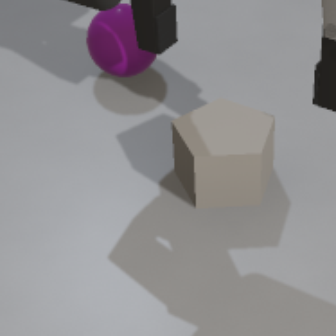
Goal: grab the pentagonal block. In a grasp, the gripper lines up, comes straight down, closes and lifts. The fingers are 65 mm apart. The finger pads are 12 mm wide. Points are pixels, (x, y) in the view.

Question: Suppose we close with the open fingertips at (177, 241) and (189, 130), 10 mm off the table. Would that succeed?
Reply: No
